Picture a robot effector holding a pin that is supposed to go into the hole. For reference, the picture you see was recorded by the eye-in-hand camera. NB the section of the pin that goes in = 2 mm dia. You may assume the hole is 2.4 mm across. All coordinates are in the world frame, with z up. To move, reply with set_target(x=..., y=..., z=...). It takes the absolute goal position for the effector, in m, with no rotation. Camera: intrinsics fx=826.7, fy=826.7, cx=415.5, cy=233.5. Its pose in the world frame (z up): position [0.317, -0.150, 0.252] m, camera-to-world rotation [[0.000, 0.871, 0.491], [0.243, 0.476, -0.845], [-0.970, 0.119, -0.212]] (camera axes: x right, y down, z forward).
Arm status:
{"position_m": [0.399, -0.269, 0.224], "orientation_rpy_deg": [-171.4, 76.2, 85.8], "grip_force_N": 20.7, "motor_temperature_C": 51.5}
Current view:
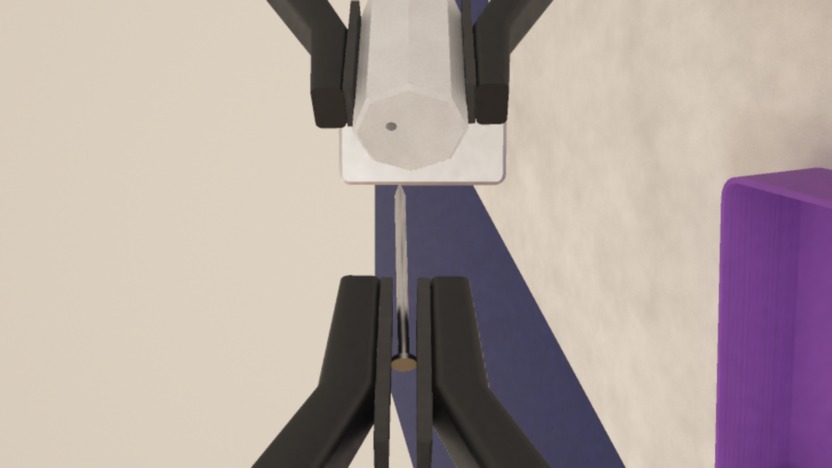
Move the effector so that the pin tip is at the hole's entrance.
set_target(x=0.392, y=-0.283, z=0.222)
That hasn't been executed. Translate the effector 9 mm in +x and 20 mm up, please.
set_target(x=0.408, y=-0.269, z=0.244)
